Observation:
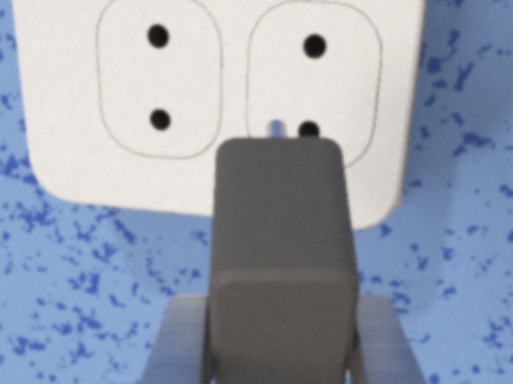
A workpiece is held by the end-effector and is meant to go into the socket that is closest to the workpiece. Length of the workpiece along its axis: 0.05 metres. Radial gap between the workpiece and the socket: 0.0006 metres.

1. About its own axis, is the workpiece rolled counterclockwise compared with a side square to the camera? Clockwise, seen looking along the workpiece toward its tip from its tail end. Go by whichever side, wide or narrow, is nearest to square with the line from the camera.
No
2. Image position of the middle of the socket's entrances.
(311, 90)
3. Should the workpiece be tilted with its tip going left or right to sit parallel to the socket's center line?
Right
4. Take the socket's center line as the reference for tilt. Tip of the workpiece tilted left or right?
Left
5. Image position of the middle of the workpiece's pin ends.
(274, 168)
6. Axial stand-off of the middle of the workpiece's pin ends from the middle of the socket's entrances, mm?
Hard to tell when looking along the axis: probably 17 to 37 mm. A look from the side would help.
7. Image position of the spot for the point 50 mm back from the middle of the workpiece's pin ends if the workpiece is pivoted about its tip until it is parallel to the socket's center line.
(219, 270)
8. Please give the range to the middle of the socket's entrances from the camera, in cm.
18.7 cm
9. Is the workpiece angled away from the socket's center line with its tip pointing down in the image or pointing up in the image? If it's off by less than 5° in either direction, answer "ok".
Up
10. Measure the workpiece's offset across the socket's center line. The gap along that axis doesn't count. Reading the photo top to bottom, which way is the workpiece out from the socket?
Toward the bottom
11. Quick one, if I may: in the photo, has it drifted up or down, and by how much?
Down, 8.8 mm
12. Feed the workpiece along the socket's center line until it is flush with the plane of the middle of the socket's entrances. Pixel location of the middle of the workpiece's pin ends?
(297, 128)
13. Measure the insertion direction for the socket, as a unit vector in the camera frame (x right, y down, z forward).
[0.19, -0.48, 0.86]
